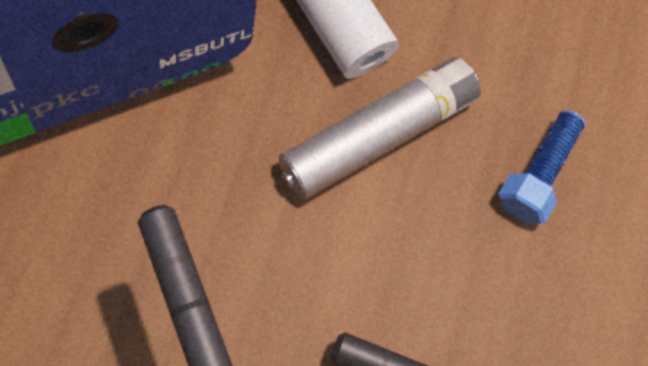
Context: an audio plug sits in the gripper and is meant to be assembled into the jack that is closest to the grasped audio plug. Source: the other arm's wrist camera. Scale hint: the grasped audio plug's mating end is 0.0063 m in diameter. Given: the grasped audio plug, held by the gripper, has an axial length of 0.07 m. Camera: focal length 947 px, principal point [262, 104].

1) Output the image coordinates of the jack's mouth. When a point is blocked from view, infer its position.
[85, 32]
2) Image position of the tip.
[154, 211]
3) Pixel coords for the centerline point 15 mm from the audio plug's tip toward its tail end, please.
[185, 297]
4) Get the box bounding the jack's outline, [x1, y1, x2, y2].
[65, 21, 105, 44]
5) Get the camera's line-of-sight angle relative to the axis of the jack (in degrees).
63
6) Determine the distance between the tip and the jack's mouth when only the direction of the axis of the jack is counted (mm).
33.1
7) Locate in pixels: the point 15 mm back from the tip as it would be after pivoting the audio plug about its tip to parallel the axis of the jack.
[188, 297]
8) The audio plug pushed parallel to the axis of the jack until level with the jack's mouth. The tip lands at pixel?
[86, 39]
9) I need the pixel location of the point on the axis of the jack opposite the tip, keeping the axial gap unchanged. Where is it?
[154, 206]
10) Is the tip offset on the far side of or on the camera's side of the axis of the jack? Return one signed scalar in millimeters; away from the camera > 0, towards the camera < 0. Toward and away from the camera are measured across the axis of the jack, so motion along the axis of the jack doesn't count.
2.5
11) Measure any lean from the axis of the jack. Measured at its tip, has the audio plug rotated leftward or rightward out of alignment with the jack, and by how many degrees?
Rightward, 2°
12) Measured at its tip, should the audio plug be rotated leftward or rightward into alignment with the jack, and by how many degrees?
Leftward, 2°
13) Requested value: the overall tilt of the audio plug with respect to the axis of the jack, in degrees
2
